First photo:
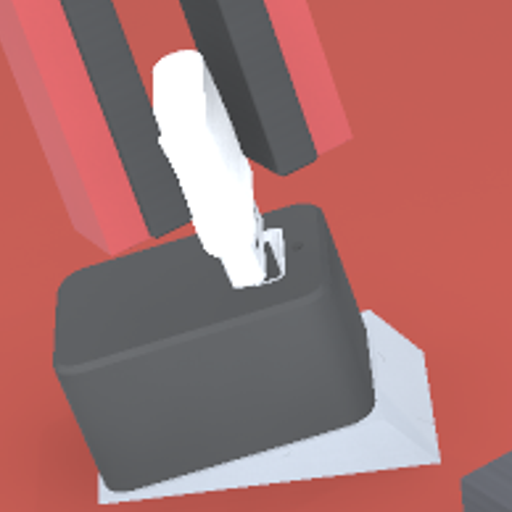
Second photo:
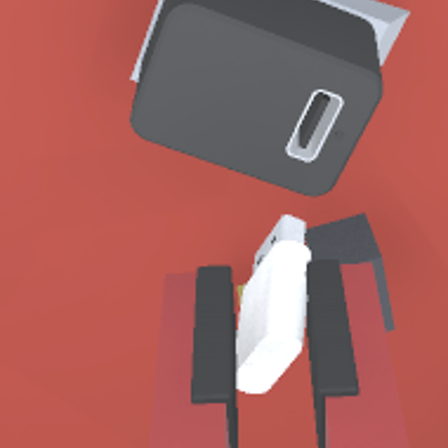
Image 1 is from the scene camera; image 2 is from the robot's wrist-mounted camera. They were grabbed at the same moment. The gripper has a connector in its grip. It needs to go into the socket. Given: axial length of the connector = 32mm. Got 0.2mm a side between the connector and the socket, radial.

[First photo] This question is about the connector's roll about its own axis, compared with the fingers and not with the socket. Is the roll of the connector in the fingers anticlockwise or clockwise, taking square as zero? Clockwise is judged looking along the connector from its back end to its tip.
Clockwise

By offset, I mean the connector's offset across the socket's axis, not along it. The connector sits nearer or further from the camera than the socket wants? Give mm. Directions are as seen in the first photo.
Nearer, 20.2 mm.

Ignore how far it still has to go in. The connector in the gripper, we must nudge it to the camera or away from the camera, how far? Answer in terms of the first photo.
Away from the camera, 20.2 mm.

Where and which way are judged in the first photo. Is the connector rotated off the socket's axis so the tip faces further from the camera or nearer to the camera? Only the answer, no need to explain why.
Further

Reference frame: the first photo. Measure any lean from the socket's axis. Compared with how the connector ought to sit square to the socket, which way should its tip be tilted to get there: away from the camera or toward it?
Toward it

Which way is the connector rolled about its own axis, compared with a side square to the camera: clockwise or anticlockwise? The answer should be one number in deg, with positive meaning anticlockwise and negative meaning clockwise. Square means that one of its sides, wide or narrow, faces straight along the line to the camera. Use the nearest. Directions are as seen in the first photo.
-13

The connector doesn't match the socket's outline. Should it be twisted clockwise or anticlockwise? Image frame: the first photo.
anticlockwise
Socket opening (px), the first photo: (264, 257)
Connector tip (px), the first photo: (248, 252)
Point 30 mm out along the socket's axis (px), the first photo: (203, 98)
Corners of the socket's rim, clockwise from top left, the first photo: (246, 238), (279, 228), (282, 276), (249, 286)
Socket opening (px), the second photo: (314, 126)
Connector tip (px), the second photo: (280, 239)
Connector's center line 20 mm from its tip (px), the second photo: (271, 314)
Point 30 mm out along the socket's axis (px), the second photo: (317, 211)
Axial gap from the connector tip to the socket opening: 12.8 mm
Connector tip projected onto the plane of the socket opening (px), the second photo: (280, 204)
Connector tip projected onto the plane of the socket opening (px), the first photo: (274, 321)

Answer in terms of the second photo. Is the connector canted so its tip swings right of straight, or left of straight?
Right
